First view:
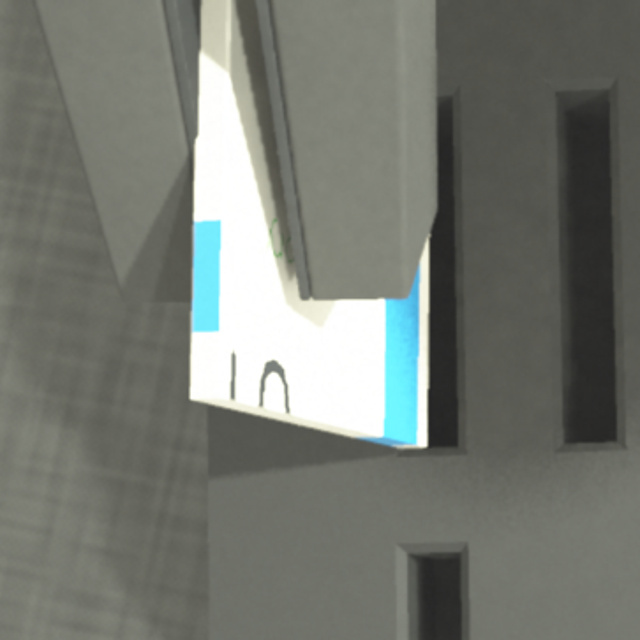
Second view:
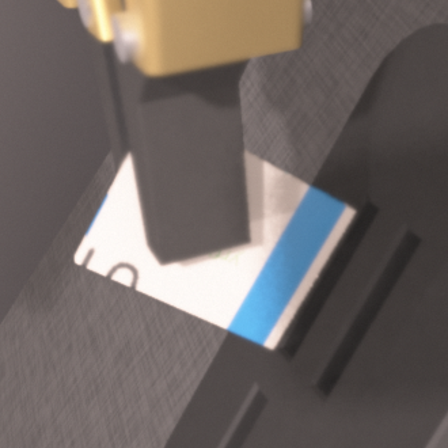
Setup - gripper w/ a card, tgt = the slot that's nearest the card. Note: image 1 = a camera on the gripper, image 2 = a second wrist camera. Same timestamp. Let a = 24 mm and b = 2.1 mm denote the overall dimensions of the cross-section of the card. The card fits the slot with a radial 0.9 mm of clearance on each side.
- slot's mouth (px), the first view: (427, 269)
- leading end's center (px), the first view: (415, 280)
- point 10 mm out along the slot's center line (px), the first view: (402, 244)
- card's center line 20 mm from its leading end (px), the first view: (298, 228)
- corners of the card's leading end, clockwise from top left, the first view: (403, 116), (431, 114), (427, 447), (399, 447)
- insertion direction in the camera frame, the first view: [0.08, 0.07, 0.99]
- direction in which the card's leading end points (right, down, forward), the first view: [0.28, 0.07, 0.96]
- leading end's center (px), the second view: (312, 279)
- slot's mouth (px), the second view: (326, 278)
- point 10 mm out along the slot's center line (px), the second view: (274, 256)
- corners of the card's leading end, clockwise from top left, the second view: (352, 207), (356, 212), (273, 349), (270, 343)
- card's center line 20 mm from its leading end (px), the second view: (193, 221)
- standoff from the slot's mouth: 2 mm
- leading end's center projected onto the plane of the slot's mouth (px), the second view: (321, 283)
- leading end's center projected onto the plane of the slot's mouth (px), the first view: (419, 284)

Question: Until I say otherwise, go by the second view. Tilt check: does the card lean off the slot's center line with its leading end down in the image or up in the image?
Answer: down

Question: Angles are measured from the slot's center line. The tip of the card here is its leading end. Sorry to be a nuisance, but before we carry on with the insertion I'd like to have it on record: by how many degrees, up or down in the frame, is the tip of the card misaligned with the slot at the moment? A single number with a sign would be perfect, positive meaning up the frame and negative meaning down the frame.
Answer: -2.7°

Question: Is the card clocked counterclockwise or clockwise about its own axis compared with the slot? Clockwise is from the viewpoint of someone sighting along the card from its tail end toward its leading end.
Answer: clockwise

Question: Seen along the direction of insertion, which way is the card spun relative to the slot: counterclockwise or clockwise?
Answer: It's spun clockwise.

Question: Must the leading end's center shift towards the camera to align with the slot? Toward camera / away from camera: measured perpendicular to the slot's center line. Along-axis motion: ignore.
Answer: yes

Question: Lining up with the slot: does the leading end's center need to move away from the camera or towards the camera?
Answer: towards

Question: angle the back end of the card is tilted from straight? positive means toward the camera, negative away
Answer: -11.0°

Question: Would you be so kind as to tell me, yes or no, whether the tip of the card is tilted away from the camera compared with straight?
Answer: No
